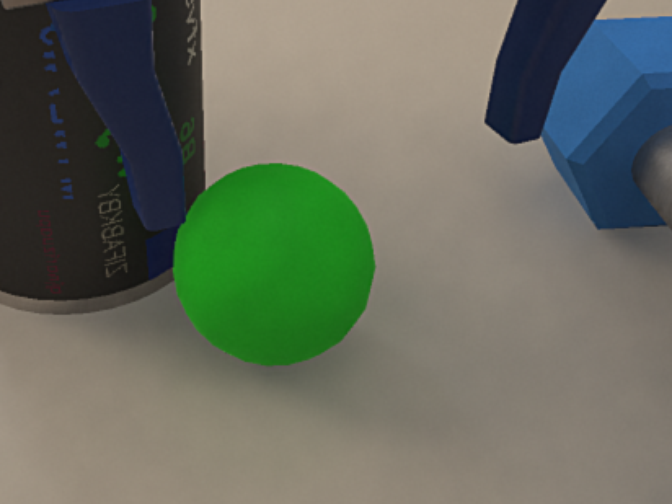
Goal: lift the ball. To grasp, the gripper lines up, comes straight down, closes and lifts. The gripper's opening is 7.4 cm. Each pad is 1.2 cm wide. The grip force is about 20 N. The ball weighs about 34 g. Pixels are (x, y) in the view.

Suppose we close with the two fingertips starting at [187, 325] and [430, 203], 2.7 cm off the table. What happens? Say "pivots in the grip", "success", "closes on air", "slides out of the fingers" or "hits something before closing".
success
